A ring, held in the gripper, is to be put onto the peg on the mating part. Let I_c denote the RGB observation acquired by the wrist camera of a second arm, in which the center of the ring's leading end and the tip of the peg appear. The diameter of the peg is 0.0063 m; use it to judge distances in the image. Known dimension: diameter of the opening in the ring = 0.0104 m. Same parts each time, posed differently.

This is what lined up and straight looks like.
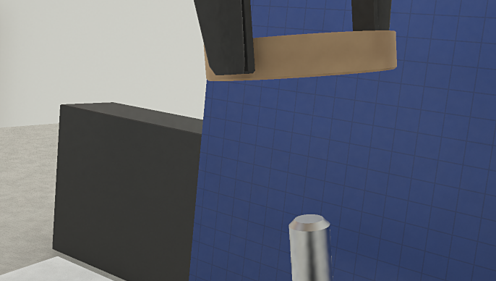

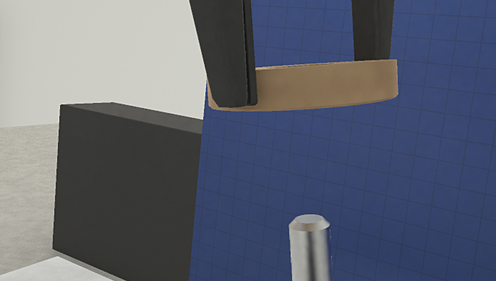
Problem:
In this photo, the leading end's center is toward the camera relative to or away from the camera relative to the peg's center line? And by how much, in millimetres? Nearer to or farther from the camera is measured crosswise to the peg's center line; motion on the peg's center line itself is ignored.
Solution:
0 mm
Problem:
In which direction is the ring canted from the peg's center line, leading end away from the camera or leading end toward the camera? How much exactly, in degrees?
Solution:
0°
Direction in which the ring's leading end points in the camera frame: [0.07, 0.99, 0.10]

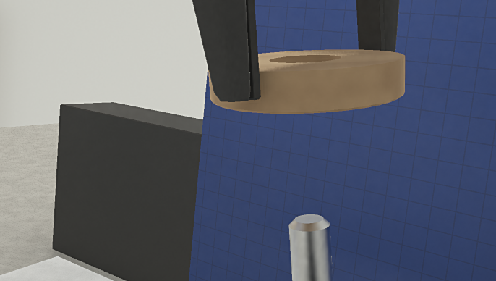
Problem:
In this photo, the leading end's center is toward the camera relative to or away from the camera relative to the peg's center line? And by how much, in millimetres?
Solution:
Toward, 2 mm
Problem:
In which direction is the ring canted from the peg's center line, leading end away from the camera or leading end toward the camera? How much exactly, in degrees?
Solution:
Away, 6°
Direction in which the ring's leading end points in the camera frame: [0.05, 0.98, 0.20]

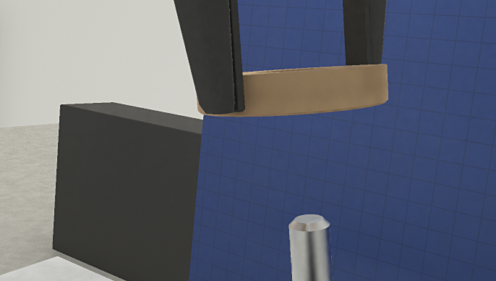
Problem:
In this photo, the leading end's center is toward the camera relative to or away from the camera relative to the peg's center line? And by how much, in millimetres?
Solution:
Toward, 1 mm
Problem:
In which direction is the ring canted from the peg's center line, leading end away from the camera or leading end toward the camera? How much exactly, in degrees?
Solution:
0°
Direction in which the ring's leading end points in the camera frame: [0.07, 0.99, 0.10]

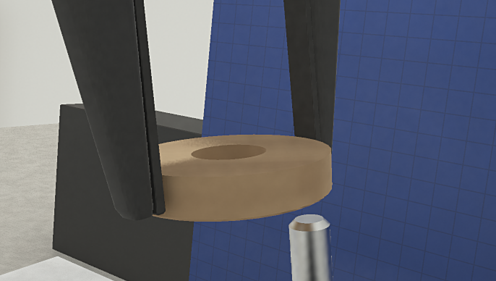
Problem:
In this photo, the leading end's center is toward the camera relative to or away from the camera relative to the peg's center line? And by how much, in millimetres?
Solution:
Toward, 7 mm
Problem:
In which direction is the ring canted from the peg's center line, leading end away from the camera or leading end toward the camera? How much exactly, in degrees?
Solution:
Away, 1°
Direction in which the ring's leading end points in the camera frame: [0.04, 0.99, 0.13]
